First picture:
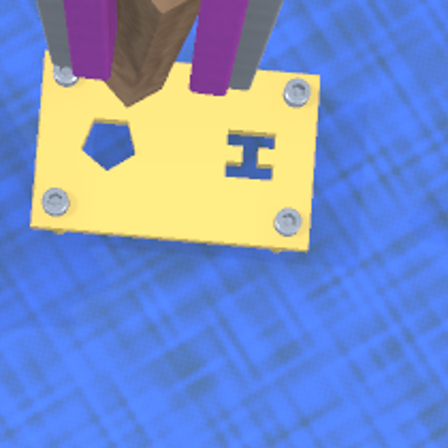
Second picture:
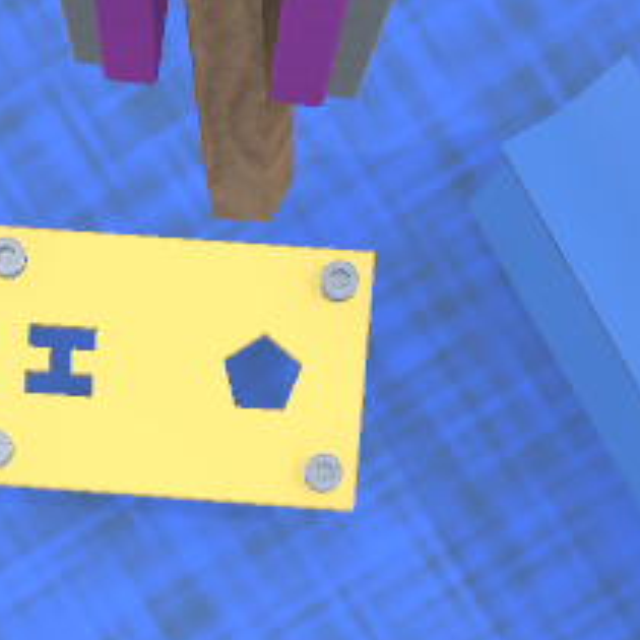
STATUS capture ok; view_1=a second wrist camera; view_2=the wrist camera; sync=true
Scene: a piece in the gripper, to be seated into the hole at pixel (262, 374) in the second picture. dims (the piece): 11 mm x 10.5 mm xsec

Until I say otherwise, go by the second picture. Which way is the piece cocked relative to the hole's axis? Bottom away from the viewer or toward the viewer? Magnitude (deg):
toward, 16°
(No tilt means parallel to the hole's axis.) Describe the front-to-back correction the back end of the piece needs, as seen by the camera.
Leaning toward the camera
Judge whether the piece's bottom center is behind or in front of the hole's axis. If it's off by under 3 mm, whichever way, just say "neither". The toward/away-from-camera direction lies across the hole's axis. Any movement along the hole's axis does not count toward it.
behind
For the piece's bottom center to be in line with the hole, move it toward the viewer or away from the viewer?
toward
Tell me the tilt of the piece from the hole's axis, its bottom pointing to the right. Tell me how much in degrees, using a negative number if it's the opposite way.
7
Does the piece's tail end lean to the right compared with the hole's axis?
no
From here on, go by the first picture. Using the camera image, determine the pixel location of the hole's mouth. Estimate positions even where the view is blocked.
[109, 142]
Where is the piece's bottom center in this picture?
[132, 71]
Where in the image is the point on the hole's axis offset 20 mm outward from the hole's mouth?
[108, 89]
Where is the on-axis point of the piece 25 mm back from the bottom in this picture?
[152, 12]
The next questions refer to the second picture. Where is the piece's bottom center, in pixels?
[247, 187]
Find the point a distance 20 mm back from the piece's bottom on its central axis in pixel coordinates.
[237, 45]
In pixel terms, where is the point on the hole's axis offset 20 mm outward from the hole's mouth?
[269, 335]
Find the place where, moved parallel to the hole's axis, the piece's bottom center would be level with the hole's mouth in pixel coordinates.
[236, 307]
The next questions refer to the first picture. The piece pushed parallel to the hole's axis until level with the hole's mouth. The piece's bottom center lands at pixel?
[127, 188]
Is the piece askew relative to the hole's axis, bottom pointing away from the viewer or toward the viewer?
away
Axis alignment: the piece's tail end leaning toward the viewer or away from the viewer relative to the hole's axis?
toward
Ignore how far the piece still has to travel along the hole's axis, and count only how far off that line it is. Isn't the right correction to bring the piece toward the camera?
No
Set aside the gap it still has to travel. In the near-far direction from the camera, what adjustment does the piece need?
Move it farther from the camera.
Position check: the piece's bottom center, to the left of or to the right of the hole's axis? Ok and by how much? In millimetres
right, 4.3 mm
